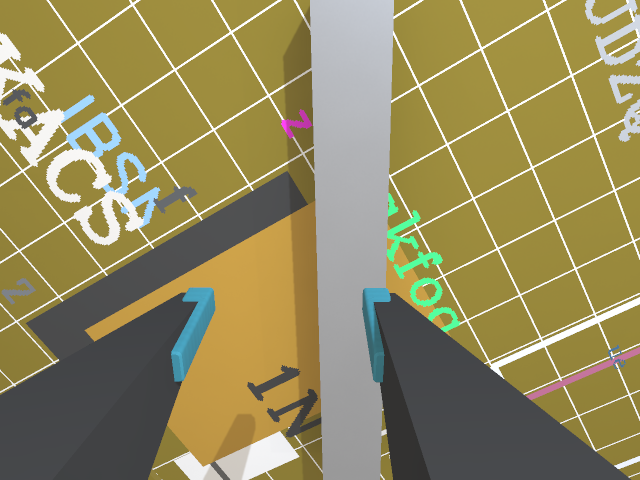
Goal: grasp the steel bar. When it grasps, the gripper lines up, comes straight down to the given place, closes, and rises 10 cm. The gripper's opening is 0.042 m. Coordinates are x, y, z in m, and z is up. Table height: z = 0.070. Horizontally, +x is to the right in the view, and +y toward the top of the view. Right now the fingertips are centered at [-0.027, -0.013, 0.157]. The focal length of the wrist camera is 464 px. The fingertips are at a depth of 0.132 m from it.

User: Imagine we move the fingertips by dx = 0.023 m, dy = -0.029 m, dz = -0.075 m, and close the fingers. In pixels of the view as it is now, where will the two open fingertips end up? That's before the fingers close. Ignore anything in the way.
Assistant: [305, 279] and [397, 280]

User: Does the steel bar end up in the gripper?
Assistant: Yes.

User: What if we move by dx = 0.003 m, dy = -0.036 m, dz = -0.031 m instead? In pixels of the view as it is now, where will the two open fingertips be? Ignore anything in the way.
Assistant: [248, 345] and [360, 346]

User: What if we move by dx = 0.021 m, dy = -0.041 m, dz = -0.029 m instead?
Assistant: [297, 360] and [410, 361]

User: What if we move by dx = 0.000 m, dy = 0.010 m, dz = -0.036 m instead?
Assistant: [235, 225] and [355, 225]

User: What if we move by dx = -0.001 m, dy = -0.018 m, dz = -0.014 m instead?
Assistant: [224, 328] and [353, 329]

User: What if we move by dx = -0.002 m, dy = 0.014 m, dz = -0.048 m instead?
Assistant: [234, 204] and [347, 205]

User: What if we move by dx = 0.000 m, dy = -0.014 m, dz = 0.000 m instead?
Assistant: [218, 340] and [360, 341]

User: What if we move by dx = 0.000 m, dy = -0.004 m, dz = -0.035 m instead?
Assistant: [237, 264] and [354, 264]

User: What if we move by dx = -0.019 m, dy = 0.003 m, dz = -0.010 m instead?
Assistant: [159, 274] and [297, 274]
